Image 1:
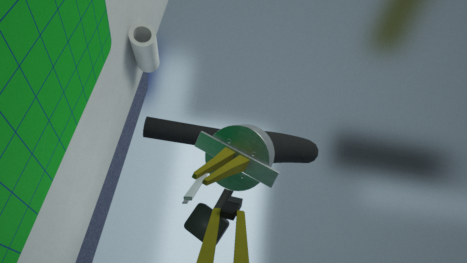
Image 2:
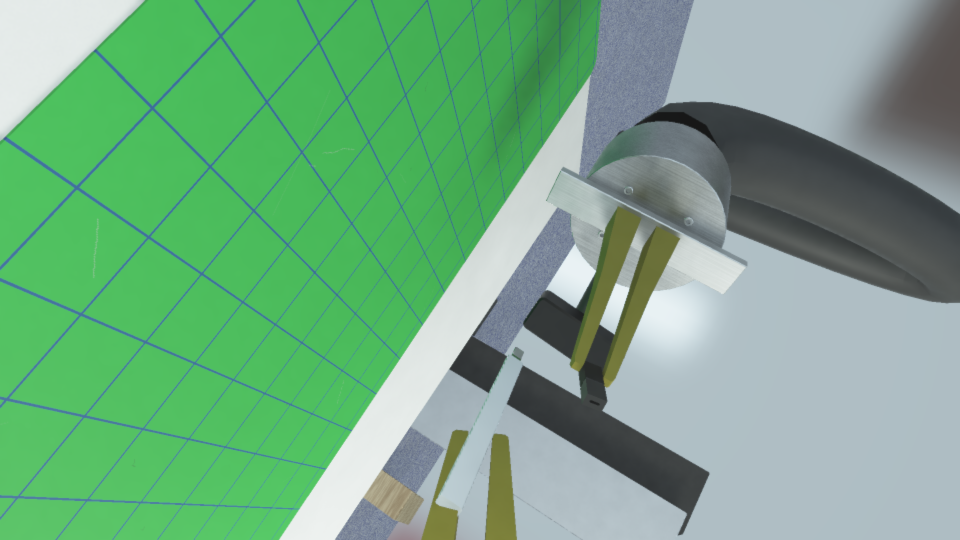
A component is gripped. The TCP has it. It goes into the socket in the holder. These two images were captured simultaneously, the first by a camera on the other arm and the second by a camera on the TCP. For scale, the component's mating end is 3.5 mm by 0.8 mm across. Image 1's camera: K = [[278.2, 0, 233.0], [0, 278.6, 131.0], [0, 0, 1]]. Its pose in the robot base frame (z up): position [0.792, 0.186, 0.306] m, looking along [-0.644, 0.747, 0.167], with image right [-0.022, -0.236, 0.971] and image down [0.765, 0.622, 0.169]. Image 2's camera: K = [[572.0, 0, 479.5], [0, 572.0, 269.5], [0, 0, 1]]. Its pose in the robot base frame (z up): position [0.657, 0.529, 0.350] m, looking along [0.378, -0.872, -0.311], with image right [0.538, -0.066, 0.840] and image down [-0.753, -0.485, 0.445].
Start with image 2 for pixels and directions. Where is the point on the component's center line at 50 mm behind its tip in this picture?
(482, 431)
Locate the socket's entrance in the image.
(594, 402)
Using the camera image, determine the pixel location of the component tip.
(519, 349)
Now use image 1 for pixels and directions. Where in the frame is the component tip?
(184, 203)
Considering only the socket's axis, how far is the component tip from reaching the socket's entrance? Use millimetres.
0.4 mm
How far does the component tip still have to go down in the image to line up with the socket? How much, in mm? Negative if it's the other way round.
-3.5
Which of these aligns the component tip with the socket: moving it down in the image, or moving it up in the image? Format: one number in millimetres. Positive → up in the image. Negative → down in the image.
3.5
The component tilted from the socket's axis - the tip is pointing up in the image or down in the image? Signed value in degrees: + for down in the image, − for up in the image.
1
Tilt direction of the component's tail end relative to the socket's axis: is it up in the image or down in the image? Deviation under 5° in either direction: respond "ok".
ok
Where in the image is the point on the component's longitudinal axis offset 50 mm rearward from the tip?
(198, 182)
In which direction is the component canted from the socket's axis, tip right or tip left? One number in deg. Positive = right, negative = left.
9
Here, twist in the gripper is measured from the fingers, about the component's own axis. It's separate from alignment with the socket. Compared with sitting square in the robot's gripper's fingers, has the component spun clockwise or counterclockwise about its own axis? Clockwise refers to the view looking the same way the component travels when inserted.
clockwise
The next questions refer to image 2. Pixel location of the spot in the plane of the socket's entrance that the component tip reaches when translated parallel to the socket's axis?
(519, 349)
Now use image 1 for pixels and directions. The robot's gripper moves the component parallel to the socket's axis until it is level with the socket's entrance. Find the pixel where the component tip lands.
(184, 203)
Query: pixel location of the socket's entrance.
(236, 201)
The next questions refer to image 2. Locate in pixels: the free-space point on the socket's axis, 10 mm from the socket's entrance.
(597, 420)
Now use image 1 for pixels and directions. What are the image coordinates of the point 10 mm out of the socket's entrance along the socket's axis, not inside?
(239, 196)
